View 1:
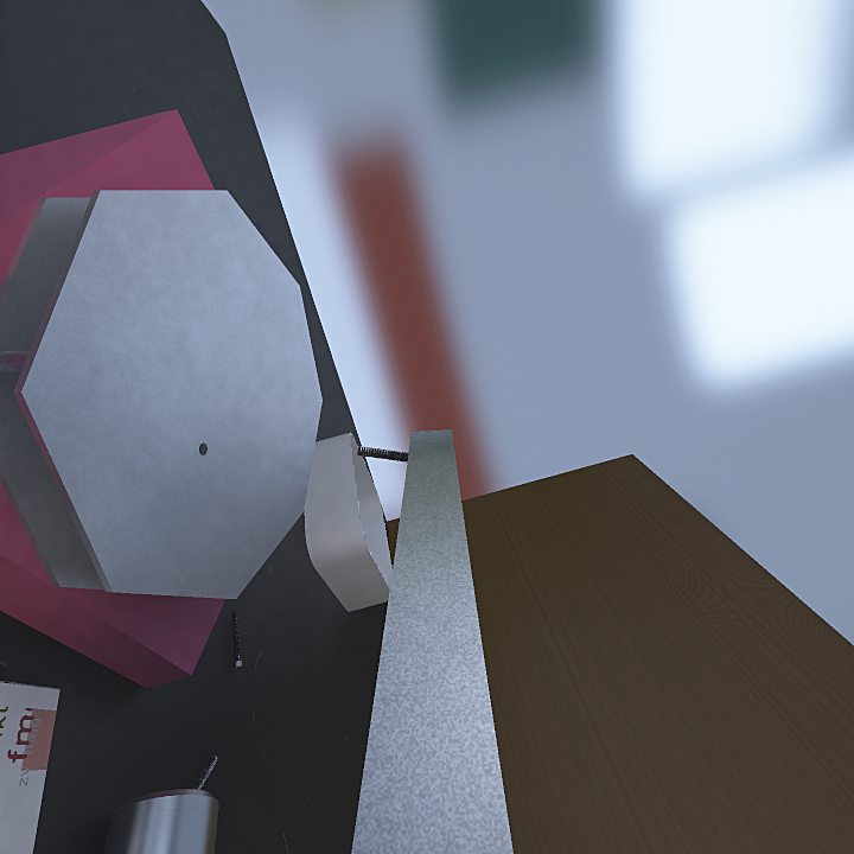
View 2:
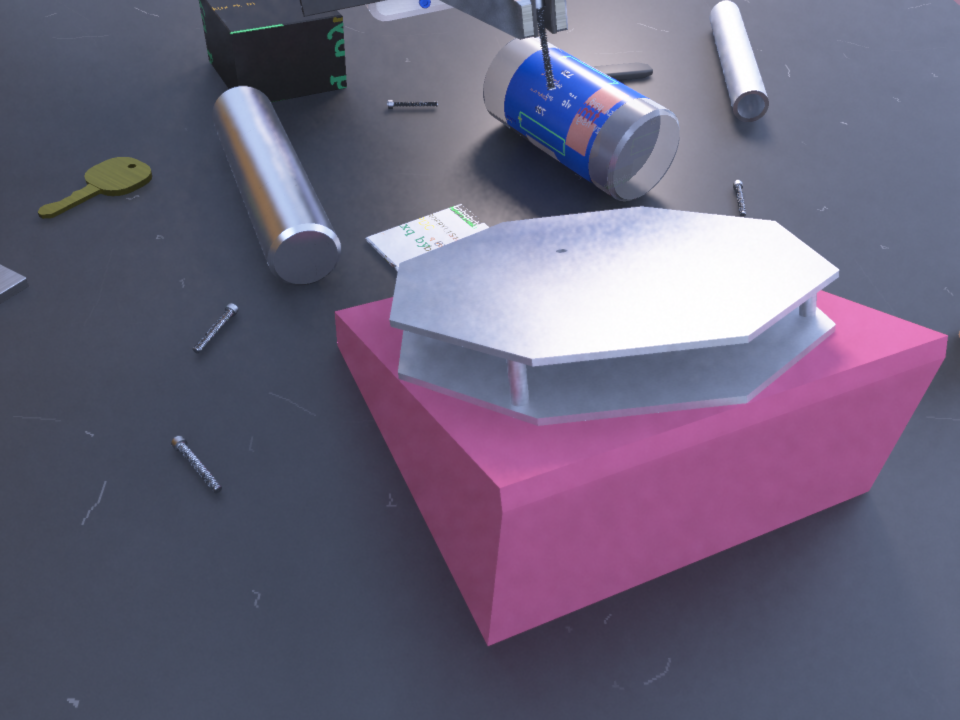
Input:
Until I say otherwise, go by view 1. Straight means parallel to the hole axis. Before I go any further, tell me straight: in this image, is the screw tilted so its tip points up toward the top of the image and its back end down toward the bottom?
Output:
Yes

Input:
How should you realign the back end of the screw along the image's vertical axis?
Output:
Tilt it up

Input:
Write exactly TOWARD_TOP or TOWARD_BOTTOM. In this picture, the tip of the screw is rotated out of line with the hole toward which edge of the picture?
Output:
TOWARD_TOP
